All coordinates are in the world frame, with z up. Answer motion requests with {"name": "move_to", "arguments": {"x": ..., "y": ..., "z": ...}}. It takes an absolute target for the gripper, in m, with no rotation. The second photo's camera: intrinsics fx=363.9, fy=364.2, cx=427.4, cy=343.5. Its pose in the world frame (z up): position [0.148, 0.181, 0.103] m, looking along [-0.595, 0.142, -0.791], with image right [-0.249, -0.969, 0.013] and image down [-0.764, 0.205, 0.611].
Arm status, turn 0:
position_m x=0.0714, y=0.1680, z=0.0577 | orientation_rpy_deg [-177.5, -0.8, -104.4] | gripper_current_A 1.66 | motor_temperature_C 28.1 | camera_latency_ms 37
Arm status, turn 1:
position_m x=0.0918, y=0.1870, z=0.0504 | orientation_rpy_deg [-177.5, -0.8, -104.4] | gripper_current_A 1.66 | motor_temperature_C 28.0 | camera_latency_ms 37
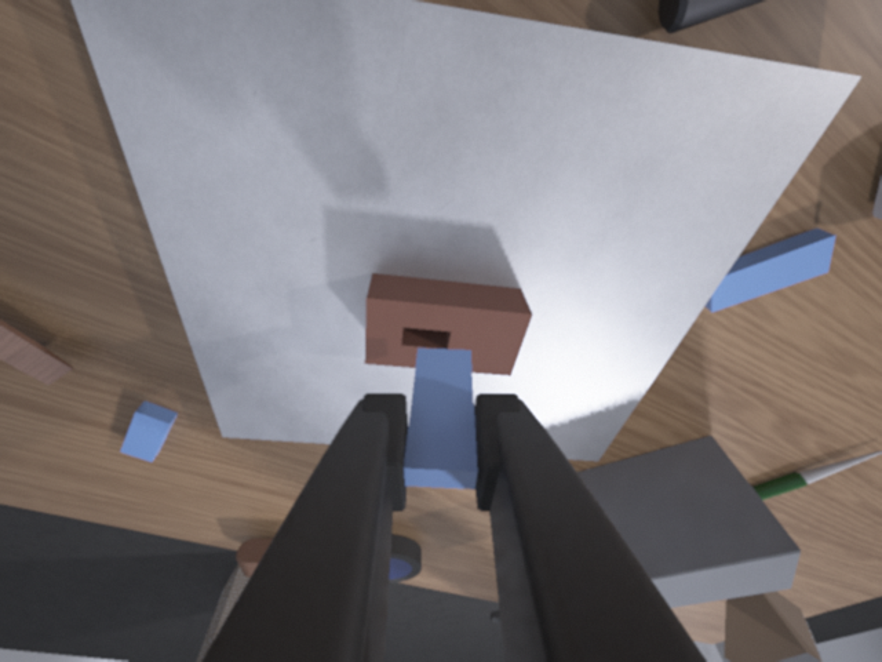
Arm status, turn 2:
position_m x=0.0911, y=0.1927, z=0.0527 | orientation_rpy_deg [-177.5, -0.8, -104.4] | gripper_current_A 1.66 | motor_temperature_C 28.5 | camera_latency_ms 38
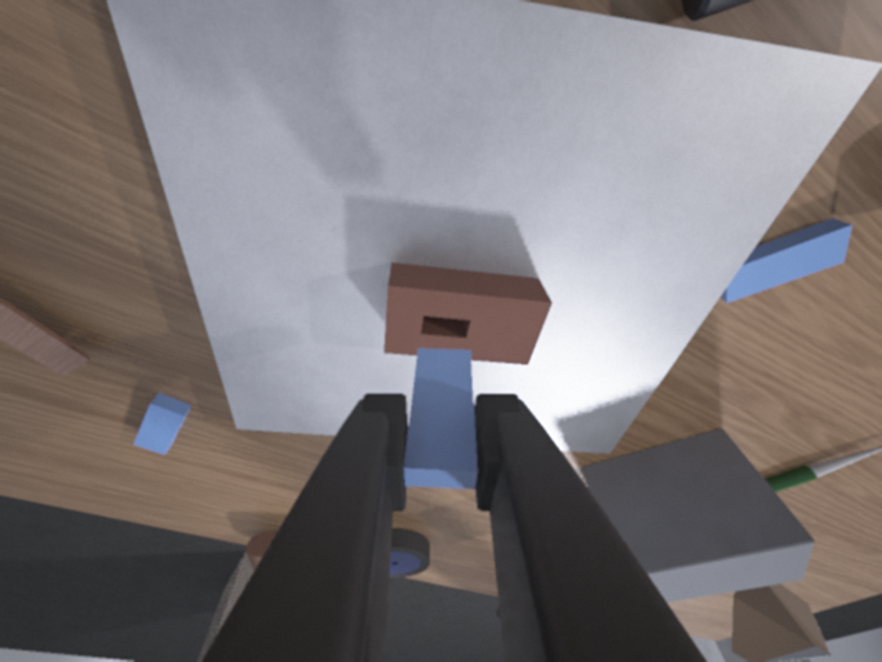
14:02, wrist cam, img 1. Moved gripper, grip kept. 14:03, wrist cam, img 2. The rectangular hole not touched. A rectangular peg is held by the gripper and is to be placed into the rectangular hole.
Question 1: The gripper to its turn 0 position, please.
{"name": "move_to", "arguments": {"x": 0.0714, "y": 0.1680, "z": 0.0577}}
